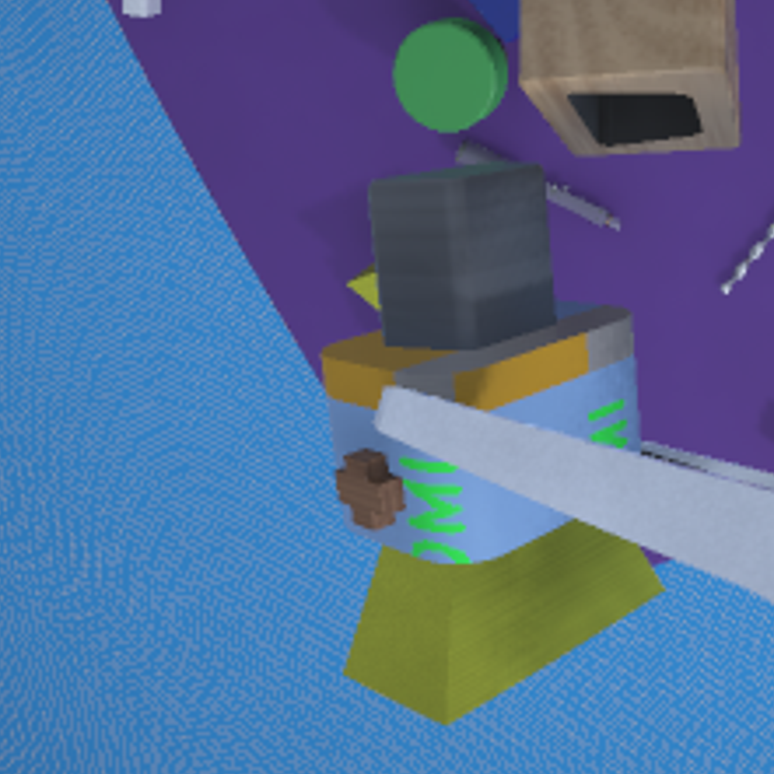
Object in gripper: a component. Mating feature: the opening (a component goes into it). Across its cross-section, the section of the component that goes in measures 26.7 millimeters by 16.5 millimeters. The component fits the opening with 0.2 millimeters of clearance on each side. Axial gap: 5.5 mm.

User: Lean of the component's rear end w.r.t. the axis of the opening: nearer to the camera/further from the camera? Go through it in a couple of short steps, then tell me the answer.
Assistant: If it were straight, the component would be seen about 75° from end-on
It's seen about 94° from end-on
Its rear end leans 94 - 75 = 19° further from the camera, so its leading end points nearer to the camera
Answer: Further
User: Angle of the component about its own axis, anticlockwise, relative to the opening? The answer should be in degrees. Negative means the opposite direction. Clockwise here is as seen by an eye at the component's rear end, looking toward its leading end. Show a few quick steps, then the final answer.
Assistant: Across its leading end, its midline runs from (401, 180) to (522, 161)
Matched to the opening, that would run from (440, 179) to (487, 163)
So it's rolled about 30° anticlockwise
Answer: +30
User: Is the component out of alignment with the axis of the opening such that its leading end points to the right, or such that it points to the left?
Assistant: Left
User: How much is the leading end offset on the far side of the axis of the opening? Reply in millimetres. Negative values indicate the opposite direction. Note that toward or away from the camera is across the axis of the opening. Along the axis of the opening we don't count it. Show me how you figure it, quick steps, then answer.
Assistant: Leading end at (465, 170), opening at (640, 118)
Gap along the axis ≈ 5.5 mm
Pushed straight in, it lands at (466, 135)
Its miss has a component of 16.6 px further from the camera
Scale that way ≈ 1.97 px/mm
Offset = 16.6 / 1.97 = 8.4 mm
Answer: +8.4
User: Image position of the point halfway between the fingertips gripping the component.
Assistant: (452, 414)
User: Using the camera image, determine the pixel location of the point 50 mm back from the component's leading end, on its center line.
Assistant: (495, 486)
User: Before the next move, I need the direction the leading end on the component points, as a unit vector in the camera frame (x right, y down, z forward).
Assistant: [-0.07, -0.99, -0.14]
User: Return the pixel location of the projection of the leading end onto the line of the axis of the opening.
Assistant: (641, 155)
